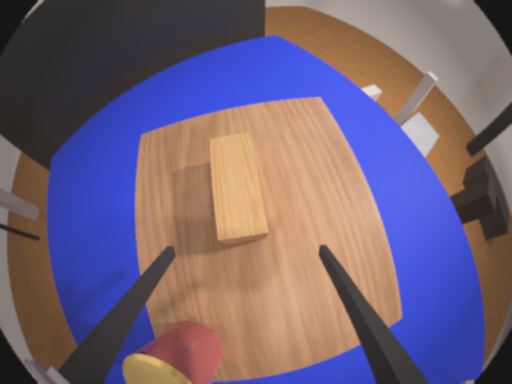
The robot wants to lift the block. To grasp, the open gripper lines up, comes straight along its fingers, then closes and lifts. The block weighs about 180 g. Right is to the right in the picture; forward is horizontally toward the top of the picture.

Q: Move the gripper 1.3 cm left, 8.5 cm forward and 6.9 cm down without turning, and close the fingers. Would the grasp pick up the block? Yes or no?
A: Yes
